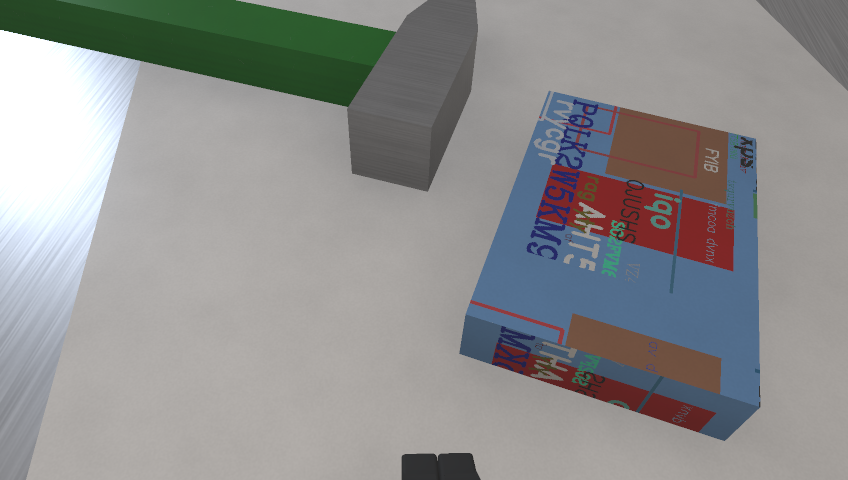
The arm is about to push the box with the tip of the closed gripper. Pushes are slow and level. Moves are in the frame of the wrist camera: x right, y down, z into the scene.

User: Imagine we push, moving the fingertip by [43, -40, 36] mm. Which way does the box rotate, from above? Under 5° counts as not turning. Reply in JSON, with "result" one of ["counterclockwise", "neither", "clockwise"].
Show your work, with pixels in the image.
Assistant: The push goes from [437, 465] to [575, 290].
In the image, it goes mostly up.
The center of mass is at [621, 236]. Projected to the push's height, it's at [625, 227].
The push's line passes through the center of mass.
Pushing up, through the center of mass, slides it with almost no turn.
Answer: {"result": "neither"}
